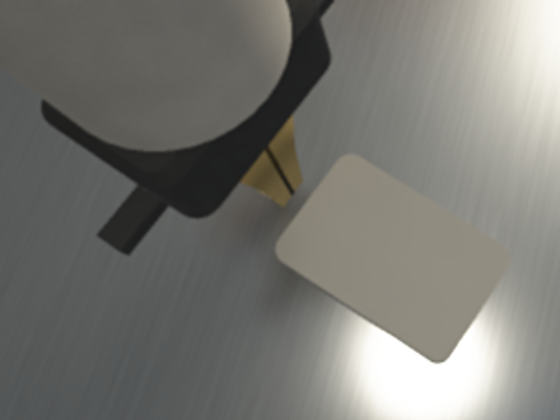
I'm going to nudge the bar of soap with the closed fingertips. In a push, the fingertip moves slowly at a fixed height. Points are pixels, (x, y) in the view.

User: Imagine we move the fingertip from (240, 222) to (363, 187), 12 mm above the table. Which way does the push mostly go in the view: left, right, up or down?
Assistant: right

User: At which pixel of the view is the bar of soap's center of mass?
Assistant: (394, 260)

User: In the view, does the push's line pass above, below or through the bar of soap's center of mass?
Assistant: Above it

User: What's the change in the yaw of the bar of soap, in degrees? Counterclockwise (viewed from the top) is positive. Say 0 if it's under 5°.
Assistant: -20
